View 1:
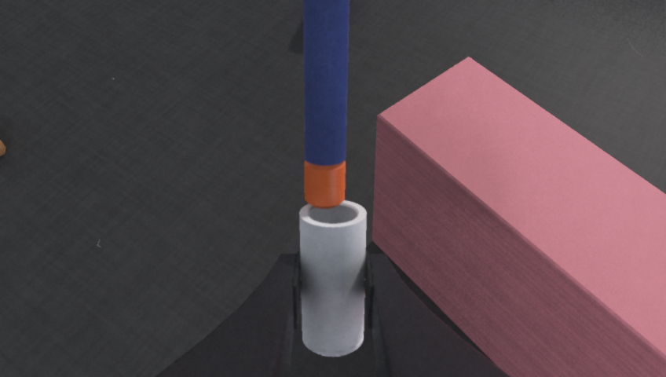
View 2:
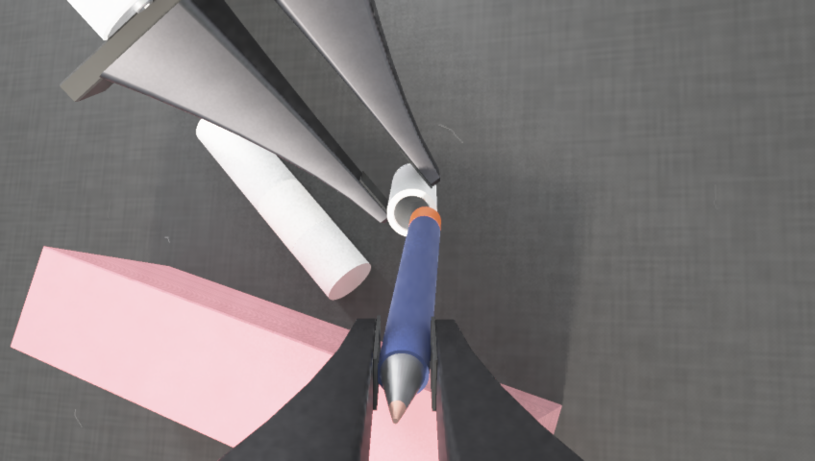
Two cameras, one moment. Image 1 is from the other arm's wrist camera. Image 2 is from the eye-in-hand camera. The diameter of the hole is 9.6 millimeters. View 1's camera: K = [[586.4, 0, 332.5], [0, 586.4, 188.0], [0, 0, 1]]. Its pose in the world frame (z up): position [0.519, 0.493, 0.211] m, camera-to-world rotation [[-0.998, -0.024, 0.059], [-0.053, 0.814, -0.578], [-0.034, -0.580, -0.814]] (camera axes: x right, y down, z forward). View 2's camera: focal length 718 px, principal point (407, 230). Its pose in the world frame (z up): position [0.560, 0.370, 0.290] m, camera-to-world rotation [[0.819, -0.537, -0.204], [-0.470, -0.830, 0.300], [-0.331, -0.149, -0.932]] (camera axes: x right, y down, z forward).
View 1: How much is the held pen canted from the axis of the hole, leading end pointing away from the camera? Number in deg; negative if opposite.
3
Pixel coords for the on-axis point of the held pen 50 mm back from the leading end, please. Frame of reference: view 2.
(414, 291)
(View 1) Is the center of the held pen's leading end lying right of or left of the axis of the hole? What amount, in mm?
Left, 1.7 mm
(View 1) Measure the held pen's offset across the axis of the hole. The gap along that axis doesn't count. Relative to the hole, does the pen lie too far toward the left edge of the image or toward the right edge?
It lies too far toward the left edge.
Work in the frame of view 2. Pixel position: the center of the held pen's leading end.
(425, 220)
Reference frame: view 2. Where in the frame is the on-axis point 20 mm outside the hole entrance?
(410, 238)
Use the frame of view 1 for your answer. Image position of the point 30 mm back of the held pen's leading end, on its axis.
(325, 53)
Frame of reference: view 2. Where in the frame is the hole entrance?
(412, 213)
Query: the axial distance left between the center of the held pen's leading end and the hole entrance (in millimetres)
0.7 mm
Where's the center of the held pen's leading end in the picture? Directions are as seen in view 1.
(324, 202)
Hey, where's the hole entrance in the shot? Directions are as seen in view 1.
(333, 212)
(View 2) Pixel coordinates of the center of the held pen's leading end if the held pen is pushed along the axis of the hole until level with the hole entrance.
(425, 219)
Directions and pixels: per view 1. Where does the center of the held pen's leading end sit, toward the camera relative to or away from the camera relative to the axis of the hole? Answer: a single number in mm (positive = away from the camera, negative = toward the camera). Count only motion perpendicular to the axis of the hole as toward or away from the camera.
3.6
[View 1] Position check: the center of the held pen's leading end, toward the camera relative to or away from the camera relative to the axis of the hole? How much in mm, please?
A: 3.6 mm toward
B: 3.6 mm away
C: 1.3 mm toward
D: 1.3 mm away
B
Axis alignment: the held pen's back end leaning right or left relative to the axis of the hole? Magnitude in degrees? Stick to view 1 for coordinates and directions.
Right, 1 degree
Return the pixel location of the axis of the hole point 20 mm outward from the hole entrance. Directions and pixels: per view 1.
(333, 113)
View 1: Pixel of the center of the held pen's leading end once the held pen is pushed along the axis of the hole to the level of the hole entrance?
(324, 205)
